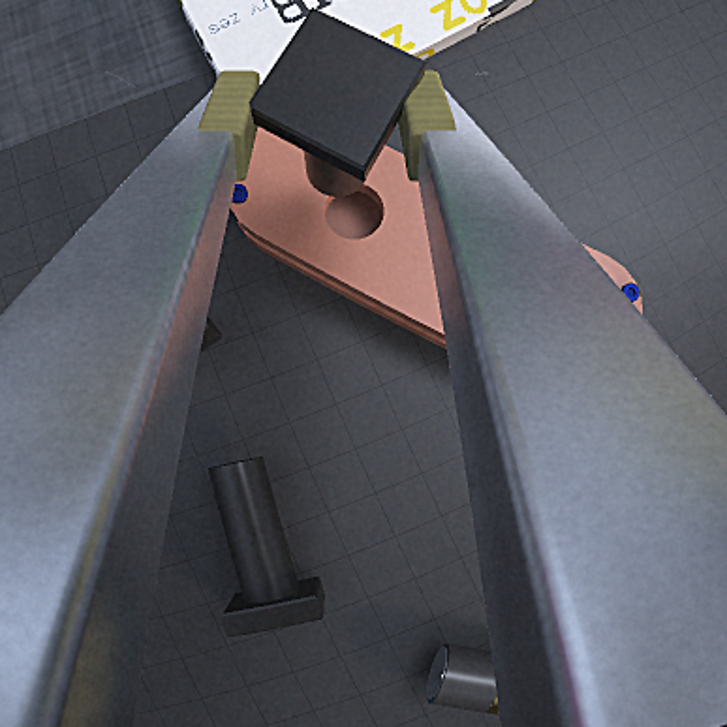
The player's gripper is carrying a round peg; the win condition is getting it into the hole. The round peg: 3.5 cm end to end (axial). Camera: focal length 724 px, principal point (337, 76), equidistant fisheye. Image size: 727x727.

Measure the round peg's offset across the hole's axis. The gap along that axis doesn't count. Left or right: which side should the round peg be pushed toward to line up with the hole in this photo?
right
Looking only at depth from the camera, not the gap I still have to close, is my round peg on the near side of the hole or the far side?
It's on the far side.
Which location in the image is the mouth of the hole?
(354, 210)
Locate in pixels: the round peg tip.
(337, 166)
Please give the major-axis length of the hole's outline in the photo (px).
60
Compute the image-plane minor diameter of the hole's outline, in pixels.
56
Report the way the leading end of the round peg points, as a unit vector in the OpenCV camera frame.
[0.00, 0.45, 0.89]
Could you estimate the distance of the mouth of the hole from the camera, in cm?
15.2 cm
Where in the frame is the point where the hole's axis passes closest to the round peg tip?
(356, 180)
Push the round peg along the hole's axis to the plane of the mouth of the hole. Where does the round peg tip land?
(337, 198)
